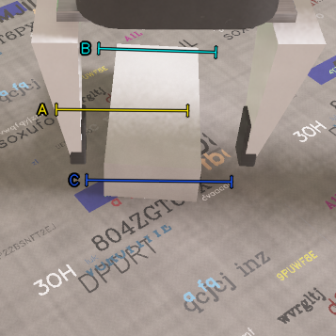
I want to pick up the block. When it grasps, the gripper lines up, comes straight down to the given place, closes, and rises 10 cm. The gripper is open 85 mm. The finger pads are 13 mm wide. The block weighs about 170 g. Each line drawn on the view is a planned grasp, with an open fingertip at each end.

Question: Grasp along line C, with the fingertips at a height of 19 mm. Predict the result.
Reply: It's held firmly, and lifts cleanly.
